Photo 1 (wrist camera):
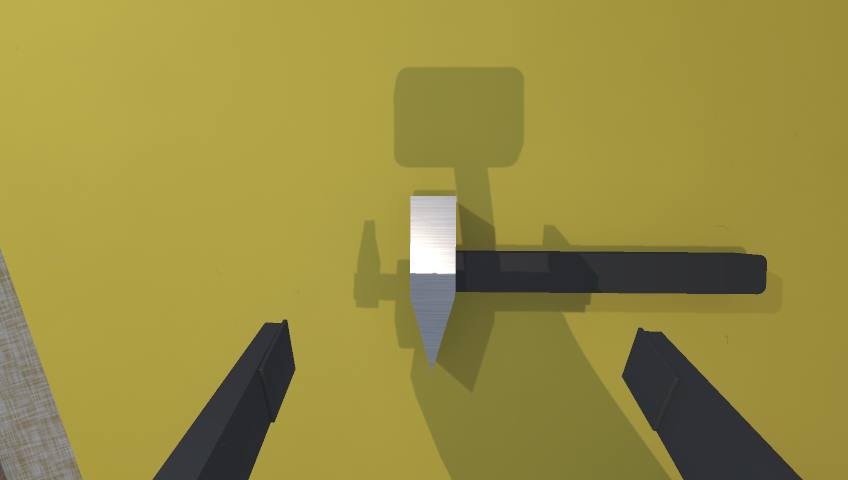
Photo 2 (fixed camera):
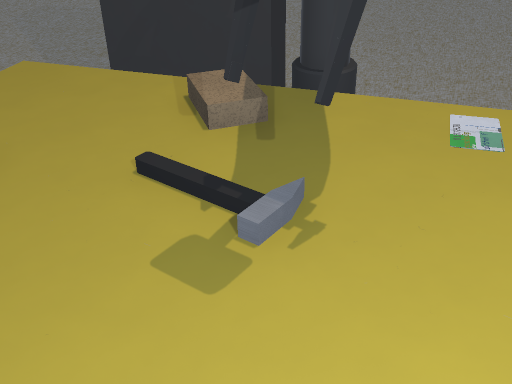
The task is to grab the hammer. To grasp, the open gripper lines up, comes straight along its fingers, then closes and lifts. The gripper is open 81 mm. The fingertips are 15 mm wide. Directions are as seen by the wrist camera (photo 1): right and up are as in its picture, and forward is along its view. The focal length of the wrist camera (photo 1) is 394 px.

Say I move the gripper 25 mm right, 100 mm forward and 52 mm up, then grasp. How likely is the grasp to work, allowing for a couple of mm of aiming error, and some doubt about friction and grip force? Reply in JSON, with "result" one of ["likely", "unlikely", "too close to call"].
{"result": "too close to call"}
